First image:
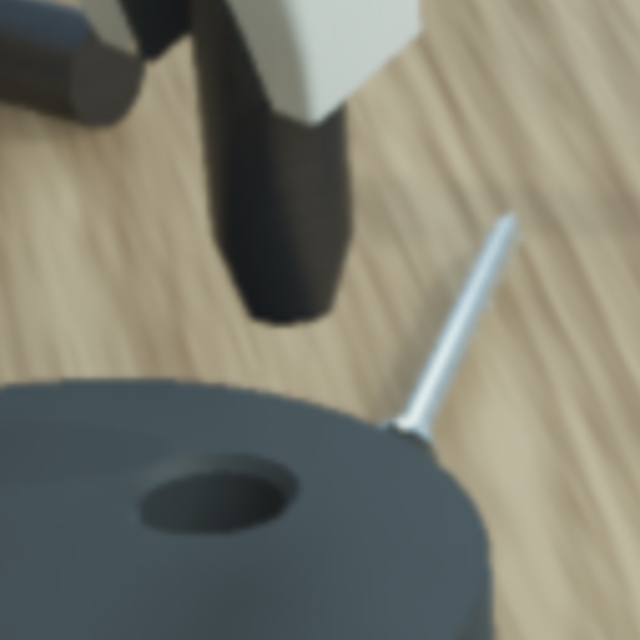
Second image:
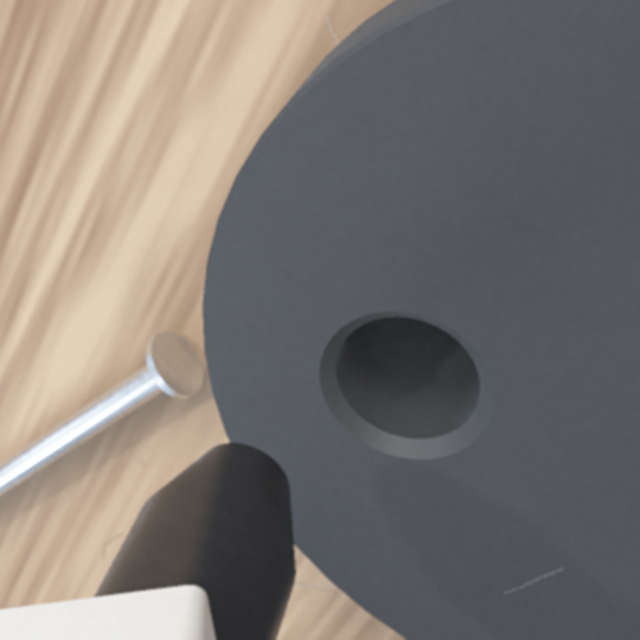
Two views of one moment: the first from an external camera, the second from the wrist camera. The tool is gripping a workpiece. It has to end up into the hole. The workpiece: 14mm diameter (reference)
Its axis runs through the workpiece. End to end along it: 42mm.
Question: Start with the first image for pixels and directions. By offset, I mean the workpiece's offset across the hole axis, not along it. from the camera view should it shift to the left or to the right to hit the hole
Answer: to the left

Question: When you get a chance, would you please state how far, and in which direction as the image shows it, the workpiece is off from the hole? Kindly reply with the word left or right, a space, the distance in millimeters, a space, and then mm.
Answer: right 9 mm

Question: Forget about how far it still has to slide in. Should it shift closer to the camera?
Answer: Yes
